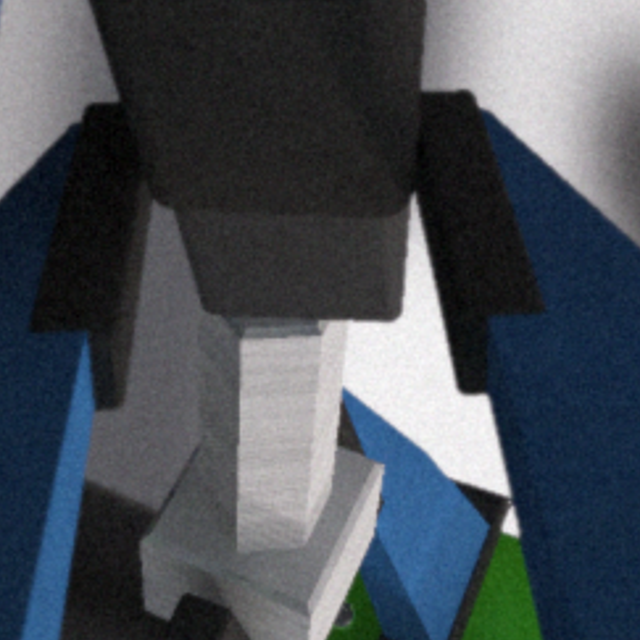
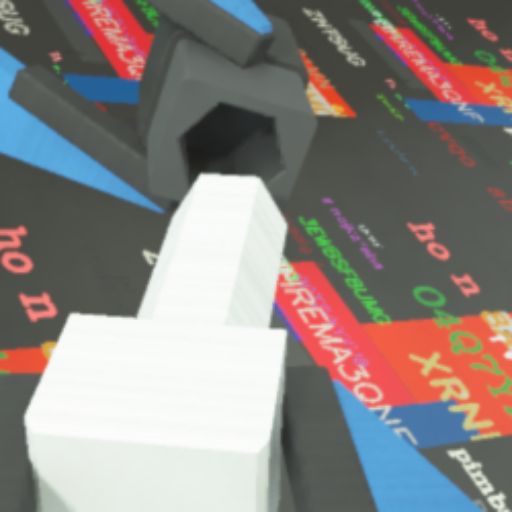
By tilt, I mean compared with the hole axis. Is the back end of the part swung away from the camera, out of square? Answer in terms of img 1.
No
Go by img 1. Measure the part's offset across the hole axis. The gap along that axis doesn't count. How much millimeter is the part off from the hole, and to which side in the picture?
4.5 mm to the left
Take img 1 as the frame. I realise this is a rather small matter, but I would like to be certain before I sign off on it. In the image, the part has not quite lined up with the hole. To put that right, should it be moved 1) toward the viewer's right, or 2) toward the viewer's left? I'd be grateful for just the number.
1
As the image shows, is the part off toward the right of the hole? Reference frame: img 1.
No
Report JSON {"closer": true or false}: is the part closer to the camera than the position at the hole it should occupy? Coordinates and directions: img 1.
{"closer": false}
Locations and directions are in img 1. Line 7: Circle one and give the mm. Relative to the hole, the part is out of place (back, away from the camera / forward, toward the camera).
Back, away from the camera, 1.7 mm
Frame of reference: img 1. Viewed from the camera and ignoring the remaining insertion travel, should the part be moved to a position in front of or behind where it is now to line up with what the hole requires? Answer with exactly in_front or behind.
in_front
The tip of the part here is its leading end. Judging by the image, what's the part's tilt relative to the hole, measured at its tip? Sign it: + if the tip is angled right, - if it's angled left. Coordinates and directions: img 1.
9°
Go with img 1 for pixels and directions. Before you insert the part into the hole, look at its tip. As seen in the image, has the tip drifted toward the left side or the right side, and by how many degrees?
The right side, 9 degrees
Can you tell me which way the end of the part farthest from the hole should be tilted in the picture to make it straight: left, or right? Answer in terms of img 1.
Right
